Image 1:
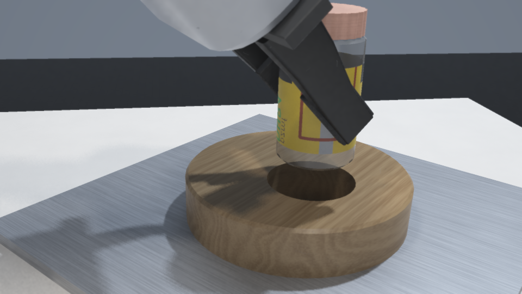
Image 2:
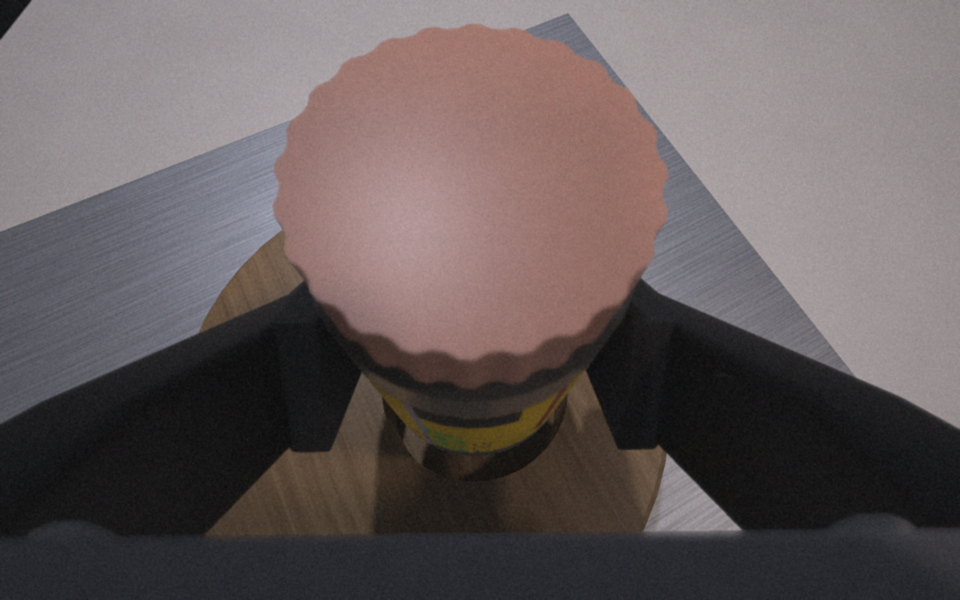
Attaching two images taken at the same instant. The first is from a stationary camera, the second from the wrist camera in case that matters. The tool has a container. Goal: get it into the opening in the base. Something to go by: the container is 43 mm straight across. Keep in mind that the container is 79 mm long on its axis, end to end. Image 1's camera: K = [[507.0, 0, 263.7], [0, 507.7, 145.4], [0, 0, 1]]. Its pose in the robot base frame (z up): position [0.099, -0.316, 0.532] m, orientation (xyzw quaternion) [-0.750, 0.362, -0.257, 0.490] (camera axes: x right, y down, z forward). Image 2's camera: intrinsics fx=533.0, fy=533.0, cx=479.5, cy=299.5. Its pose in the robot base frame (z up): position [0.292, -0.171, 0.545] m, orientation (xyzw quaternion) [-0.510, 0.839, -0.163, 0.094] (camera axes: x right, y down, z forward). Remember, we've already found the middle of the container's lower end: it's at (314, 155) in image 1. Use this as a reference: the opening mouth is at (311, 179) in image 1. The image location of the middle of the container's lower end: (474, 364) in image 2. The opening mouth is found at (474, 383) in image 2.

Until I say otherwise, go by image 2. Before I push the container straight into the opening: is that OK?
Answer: Yes. It's lined up and straight, so guide it straight in.
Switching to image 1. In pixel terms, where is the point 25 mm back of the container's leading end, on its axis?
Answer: (317, 112)
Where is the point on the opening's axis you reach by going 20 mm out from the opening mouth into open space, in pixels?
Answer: (313, 146)
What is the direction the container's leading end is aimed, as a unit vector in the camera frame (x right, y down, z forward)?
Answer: [-0.03, 0.92, 0.38]
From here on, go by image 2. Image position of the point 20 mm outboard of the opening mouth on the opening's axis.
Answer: (475, 363)
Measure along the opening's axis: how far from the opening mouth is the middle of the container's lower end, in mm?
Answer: 14 mm
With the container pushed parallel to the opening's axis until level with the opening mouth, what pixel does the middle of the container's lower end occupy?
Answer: (474, 378)
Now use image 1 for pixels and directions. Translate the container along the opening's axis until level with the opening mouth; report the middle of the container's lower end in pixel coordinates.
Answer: (312, 179)
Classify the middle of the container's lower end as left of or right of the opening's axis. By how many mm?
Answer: 1 mm right
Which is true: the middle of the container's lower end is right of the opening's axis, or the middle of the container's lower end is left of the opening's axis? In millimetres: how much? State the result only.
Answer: 1 mm right
